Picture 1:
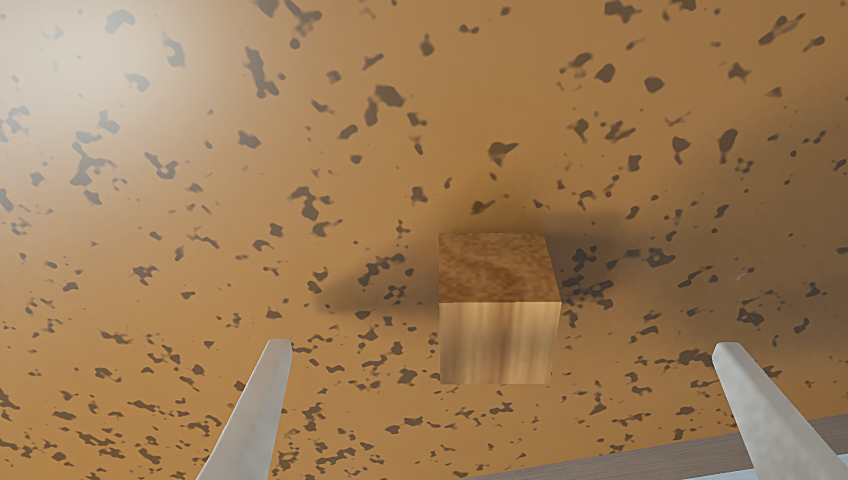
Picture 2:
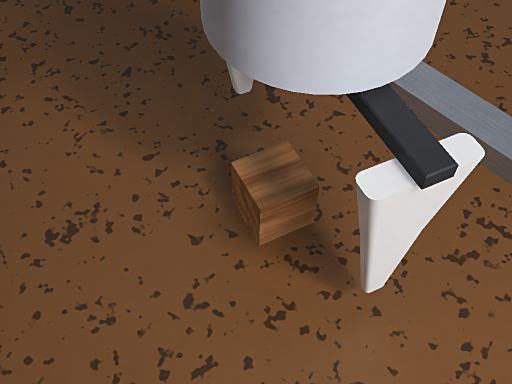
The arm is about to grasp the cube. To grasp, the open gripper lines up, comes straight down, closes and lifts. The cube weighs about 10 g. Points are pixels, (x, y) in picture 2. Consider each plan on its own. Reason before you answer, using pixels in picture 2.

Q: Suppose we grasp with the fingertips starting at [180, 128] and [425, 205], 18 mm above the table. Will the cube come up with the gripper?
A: Way in: clear.
The fingers overlap it by 8 mm from their tips.
They meet a corner or a slope.
That's too steep for friction to hold.
Answer: No

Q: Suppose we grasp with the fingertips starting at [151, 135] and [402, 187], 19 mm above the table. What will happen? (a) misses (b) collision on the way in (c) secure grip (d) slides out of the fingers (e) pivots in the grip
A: Way in: clear.
The fingers overlap it by 7 mm from their tips.
They meet a corner or a slope.
That's too steep for friction to hold.
Answer: d

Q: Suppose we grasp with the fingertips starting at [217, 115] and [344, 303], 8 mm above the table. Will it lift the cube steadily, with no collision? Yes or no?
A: Way in: clear.
The fingers overlap it by 18 mm from their tips.
Width at the pads: 25 mm
Once gripped, the pads press on it head-on.
Weight: about 10 g
Center of mass: [273, 193], 1 mm horizontally from the middle of where it's gripped
The pads can hold that.
Answer: Yes

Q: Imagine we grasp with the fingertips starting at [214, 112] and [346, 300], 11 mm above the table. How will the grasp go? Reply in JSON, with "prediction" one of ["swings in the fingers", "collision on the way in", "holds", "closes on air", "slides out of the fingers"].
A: Way in: clear.
The fingers overlap it by 15 mm from their tips.
Width at the pads: 25 mm
Once gripped, the pads press on it head-on.
Weight: about 10 g
Center of mass: [273, 193], 1 mm horizontally from the middle of where it's gripped
The pads can hold that.
Answer: {"prediction": "holds"}

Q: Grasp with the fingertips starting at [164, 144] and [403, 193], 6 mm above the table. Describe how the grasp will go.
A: Way in: clear.
The fingers overlap it by 20 mm from their tips.
They only catch its edge, so the first finger pushes it aside.
Answer: A finger catches its edge, and pushes it aside.

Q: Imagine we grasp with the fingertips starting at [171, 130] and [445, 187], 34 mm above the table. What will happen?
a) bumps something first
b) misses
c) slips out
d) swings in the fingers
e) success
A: Way in: clear.
Between the pads: nothing. They close 8 mm short of it.
Answer: b
